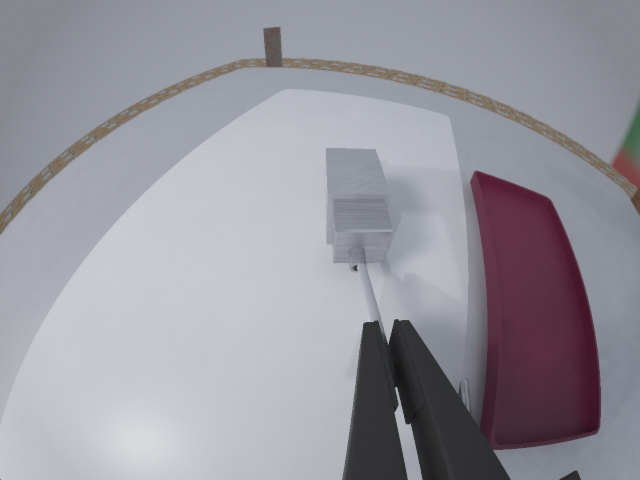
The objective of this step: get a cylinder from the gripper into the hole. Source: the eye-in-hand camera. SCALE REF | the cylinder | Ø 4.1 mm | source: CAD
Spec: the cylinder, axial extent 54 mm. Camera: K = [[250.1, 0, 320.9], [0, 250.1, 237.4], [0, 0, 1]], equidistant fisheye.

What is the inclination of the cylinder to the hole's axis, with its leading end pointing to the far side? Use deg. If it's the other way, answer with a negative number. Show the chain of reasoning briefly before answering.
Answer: Leading end at (360, 263)
20 mm back along its center line: (372, 304)
If it were straight, that would be at (365, 305)
The difference has a component of 0.6 px to the far side
At about 1.04 px/mm, that's 0.6 / 1.04 = 0.6 mm
Its back end leans asin(0.6 / 20) = 2° that way, so its leading end points to the near side
=> -2

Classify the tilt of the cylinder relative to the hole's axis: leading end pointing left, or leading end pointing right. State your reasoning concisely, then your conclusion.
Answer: Leading end at (360, 263)
20 mm back along its center line: (372, 304)
If it were straight, that would be at (365, 305)
The difference has a component of 6.8 px right
At about 2.54 px/mm, that's 6.8 / 2.54 = 2.7 mm
Its back end leans asin(2.7 / 20) = 8° that way, so its leading end points left
=> Left

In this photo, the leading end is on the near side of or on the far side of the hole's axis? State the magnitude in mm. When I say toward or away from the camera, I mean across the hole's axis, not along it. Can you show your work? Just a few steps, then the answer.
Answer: Leading end at (360, 263), hole at (358, 267)
Gap along the axis ≈ 2.0 mm
Pushed straight in, it lands at (360, 259)
Its miss has a component of 7.6 px to the near side
Scale that way ≈ 1.24 px/mm
Offset = 7.6 / 1.24 = 6.1 mm
=> 6.1 mm to the near side
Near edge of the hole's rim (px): (357, 264)
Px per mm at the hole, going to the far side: 1.2
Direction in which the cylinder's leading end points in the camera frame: [-0.14, -0.76, 0.64]
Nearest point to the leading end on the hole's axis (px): (358, 271)
